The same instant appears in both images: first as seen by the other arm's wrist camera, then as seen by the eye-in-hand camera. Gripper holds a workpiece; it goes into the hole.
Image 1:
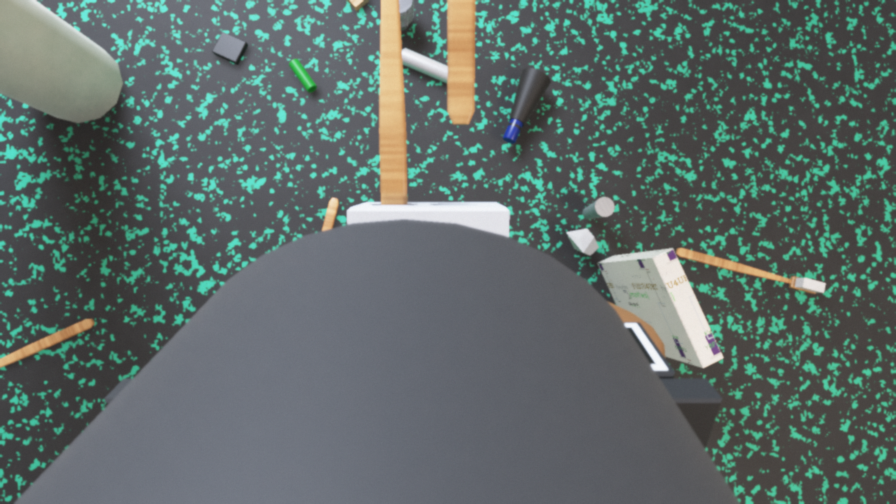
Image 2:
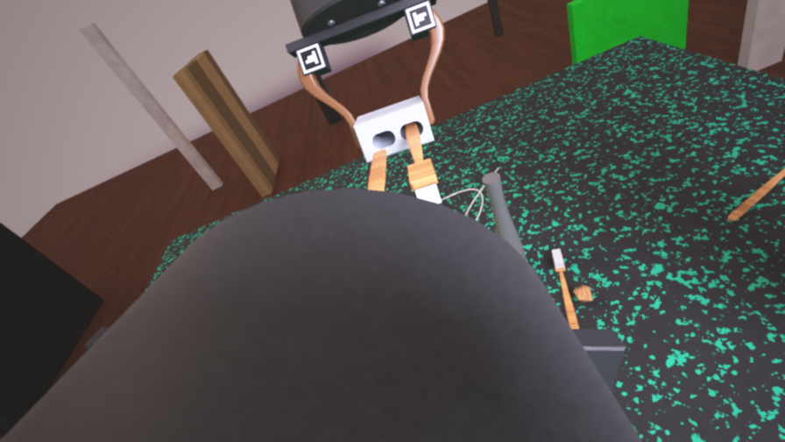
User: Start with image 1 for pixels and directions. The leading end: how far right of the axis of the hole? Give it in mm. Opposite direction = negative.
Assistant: +2

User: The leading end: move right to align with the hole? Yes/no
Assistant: No

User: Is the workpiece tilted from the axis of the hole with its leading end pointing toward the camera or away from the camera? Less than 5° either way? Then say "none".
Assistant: none

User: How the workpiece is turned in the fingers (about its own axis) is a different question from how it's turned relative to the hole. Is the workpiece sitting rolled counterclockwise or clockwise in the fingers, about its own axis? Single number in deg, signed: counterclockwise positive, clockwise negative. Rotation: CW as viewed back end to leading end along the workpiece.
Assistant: +19.3
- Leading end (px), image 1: [460, 124]
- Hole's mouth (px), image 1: [453, 204]
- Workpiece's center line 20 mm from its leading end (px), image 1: [461, 57]
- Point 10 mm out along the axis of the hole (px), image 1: [453, 173]
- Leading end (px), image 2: [380, 151]
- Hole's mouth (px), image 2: [383, 139]
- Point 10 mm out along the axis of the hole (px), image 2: [383, 143]
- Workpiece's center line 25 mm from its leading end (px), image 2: [378, 163]
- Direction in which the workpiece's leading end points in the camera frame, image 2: [0.00, -0.41, 0.91]
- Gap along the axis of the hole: 25 mm
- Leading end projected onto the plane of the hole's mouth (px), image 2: [381, 142]
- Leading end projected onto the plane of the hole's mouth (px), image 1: [460, 204]

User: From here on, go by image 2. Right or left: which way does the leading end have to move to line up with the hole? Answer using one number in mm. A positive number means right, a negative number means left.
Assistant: +2

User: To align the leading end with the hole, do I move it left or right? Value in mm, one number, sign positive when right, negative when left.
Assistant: +2
